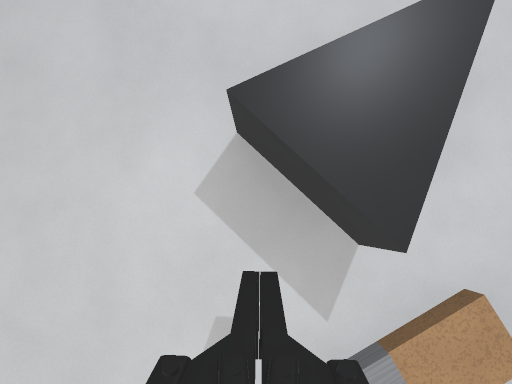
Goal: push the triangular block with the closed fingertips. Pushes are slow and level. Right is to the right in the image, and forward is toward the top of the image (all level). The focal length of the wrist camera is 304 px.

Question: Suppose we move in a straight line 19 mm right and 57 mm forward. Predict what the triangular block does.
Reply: It slides, and turns clockwise by about 15° (seen from above).

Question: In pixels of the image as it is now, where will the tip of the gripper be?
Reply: [311, 130]

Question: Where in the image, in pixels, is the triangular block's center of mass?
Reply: [358, 120]

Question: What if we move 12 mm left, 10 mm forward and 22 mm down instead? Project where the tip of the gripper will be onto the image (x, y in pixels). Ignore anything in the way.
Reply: [230, 252]

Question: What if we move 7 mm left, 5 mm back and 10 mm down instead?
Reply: [240, 296]
